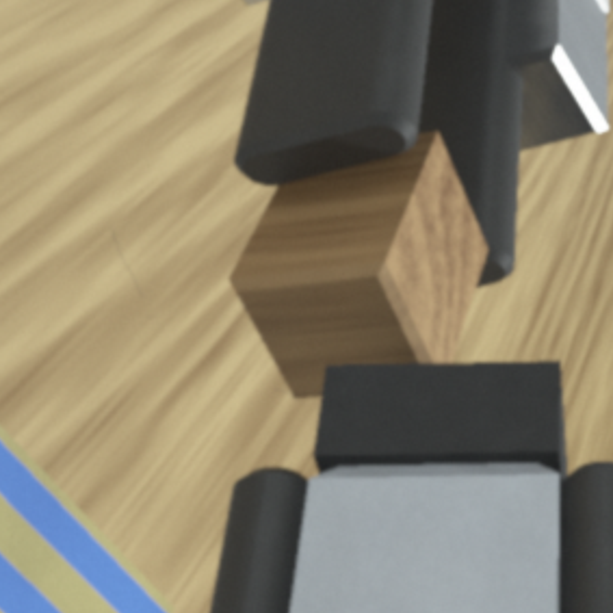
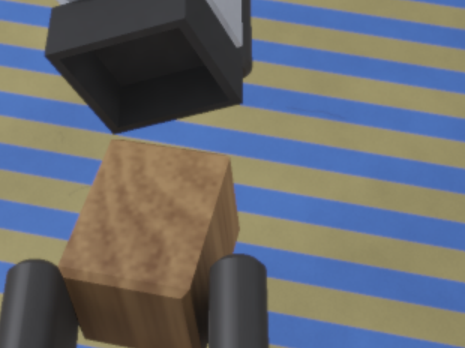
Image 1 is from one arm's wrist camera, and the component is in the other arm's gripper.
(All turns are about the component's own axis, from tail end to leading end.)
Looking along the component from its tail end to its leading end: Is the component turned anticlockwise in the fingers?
yes

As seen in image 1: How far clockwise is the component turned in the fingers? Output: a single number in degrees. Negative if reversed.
3

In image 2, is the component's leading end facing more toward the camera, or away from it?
away
